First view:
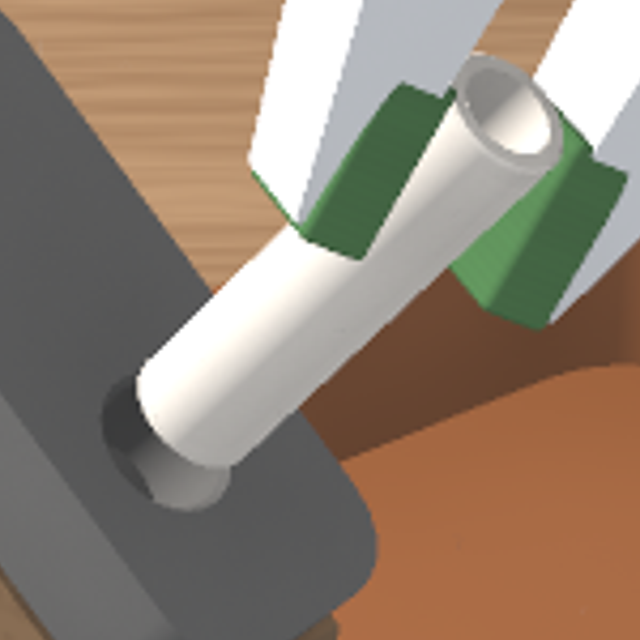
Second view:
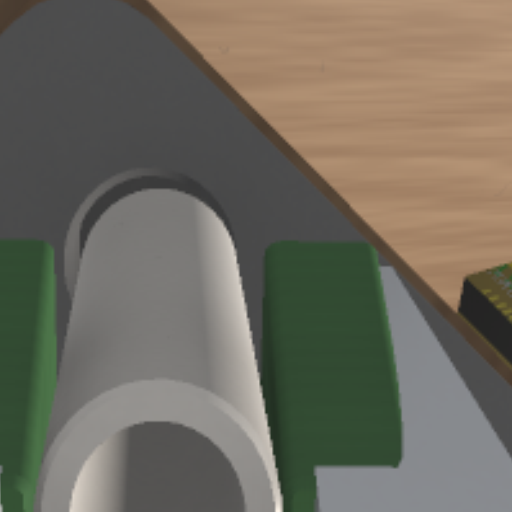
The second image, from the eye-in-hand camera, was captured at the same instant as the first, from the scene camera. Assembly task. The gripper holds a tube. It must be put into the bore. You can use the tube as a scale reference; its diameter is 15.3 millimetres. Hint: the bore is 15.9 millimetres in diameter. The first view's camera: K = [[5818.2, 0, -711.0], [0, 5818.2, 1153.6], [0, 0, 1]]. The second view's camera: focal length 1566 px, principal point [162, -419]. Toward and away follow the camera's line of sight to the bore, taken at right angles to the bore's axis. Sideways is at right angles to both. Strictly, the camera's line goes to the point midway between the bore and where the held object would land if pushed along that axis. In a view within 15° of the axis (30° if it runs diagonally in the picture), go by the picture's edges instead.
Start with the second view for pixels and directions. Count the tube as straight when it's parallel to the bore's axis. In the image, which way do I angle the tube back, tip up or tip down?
Tip down

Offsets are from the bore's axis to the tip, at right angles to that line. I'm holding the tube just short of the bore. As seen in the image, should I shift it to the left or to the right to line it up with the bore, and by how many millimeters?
To the left, 0.9 mm

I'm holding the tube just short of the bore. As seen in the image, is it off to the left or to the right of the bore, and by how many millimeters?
To the right, 0.9 mm
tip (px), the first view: [195, 410]
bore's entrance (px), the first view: [166, 441]
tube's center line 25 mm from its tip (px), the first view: [324, 286]
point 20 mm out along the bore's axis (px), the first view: [267, 358]
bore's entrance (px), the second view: [150, 260]
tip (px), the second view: [159, 271]
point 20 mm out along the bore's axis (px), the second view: [149, 294]
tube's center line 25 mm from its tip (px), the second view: [158, 350]
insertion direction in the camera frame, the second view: [0.00, 0.26, 0.96]
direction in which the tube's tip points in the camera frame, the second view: [0.00, 0.17, 0.98]
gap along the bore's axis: 7.1 mm
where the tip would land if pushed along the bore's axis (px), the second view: [159, 260]
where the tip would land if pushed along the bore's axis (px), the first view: [160, 439]
